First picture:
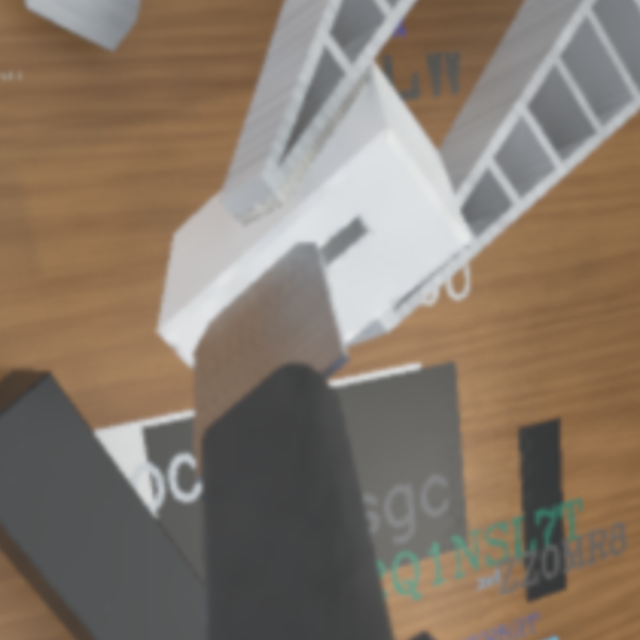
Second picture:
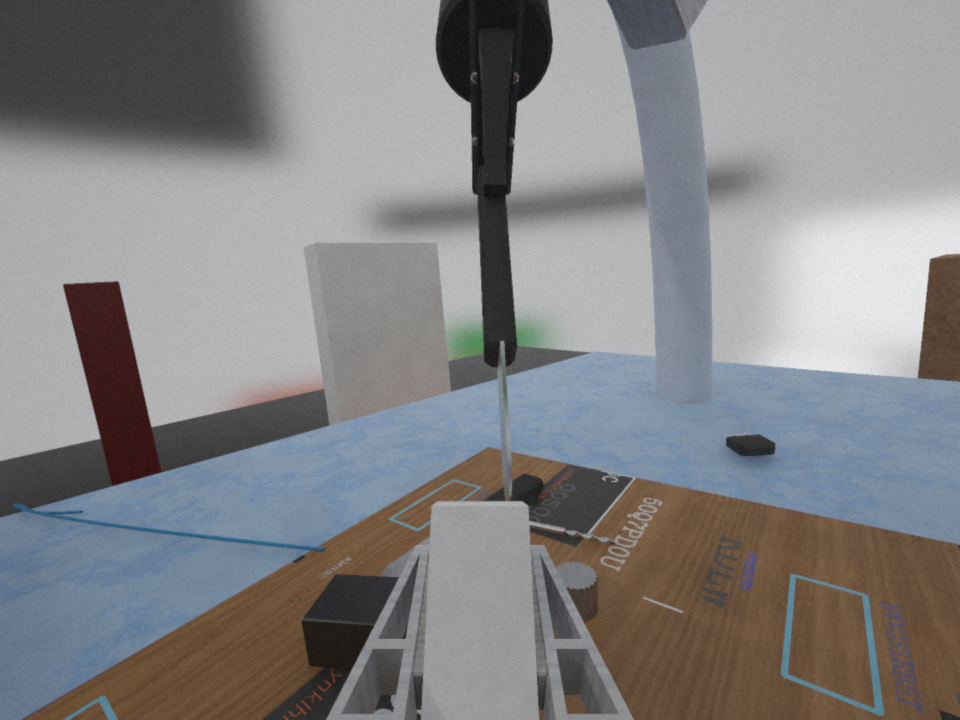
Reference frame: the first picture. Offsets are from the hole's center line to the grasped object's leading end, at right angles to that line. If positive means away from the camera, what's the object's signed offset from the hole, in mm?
-1.9 mm
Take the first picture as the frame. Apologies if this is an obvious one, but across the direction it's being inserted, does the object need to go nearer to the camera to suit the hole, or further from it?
further
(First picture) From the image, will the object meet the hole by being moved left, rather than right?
No
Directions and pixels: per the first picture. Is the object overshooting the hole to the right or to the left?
left
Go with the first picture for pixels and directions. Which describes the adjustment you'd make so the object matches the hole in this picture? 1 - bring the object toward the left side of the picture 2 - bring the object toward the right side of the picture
2
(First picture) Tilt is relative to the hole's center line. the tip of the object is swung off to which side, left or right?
left
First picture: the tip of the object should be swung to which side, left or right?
right
